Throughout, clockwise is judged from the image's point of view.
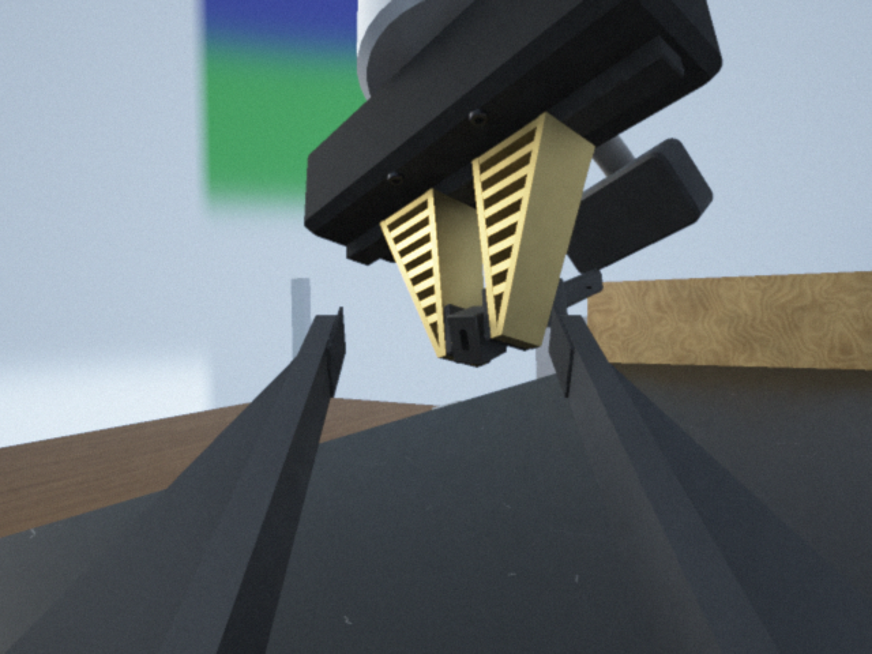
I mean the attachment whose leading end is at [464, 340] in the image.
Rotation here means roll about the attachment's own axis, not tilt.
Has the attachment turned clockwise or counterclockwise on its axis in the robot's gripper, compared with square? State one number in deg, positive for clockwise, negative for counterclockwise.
+17.3
